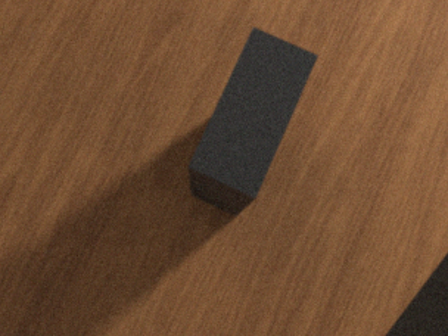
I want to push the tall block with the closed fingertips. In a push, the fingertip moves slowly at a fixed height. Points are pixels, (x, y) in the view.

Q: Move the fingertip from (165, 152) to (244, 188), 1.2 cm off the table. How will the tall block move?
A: It slides, and turns counterclockwise by about 50° (seen from above).
